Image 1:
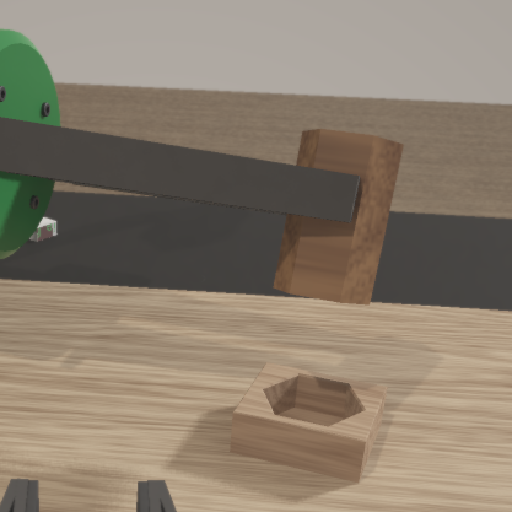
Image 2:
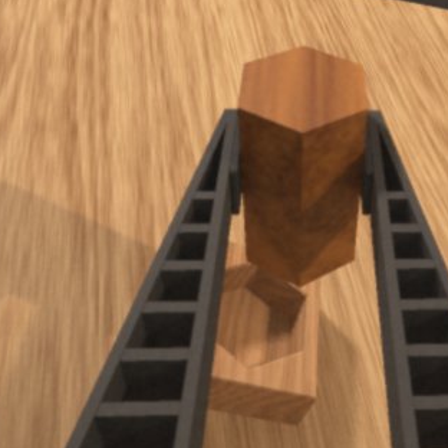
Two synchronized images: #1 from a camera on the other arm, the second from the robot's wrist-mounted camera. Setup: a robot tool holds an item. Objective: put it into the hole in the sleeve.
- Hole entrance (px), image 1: [312, 398]
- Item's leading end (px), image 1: [320, 296]
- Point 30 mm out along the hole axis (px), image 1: [322, 318]
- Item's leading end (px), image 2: [300, 236]
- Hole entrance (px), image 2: [256, 310]
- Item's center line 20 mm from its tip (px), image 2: [301, 181]
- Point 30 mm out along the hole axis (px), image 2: [290, 248]
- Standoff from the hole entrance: 37.7 mm
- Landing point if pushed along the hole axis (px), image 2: [257, 315]
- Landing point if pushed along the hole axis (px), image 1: [307, 397]
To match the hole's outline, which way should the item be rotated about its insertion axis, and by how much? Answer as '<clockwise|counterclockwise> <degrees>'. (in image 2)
clockwise 2
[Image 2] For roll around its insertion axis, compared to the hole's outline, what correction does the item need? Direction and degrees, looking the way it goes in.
Clockwise 2°
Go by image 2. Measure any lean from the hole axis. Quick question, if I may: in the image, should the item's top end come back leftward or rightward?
It should come back 18° rightward.
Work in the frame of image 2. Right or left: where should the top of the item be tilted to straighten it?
right
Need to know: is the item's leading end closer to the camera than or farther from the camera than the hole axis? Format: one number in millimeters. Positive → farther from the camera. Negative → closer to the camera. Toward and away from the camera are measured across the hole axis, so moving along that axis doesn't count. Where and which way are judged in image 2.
-1.4
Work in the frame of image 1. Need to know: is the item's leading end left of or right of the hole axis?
Left
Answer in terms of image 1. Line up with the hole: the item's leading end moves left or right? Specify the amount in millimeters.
1.6 mm right
